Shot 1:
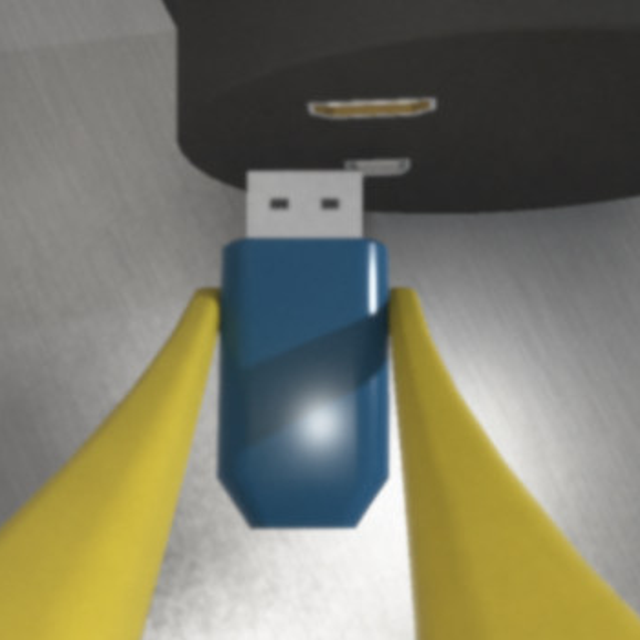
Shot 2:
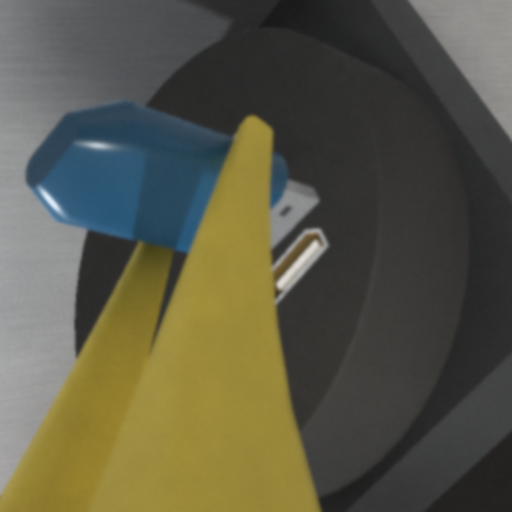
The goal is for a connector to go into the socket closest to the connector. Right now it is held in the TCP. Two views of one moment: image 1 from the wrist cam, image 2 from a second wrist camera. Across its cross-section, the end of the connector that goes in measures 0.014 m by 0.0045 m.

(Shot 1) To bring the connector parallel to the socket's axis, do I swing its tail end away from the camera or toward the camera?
Away
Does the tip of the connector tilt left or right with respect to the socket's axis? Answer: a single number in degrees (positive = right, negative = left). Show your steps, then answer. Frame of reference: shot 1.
Tip at x=305, y=175
30 mm back along its center line: x=303, y=416
If it were straight, that would be at x=310, y=417
The difference has a component of 6.4 px left
At about 8.34 px/mm, that's 6.4 / 8.34 = 0.8 mm
Its tail end leans asin(0.8 / 30) = 2° that way, so its tip points right
So: +2
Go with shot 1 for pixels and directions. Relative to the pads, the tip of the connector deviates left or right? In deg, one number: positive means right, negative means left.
0
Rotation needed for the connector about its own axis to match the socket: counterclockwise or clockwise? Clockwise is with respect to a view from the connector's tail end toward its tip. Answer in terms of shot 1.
Counterclockwise
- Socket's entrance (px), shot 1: x=372, y=108
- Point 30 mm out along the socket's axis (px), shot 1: x=379, y=347
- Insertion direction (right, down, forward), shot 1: [-0.03, -0.99, 0.16]
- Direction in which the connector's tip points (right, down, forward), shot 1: [0.00, -0.98, 0.20]
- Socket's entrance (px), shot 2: x=293, y=263
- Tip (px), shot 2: x=287, y=218
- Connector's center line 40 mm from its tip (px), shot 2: x=72, y=156
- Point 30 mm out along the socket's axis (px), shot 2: x=145, y=225
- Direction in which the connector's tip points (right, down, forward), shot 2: [0.64, 0.25, 0.72]
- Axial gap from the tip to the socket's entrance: 8.2 mm
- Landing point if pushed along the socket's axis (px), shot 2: x=324, y=229
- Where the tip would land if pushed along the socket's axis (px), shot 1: x=304, y=111
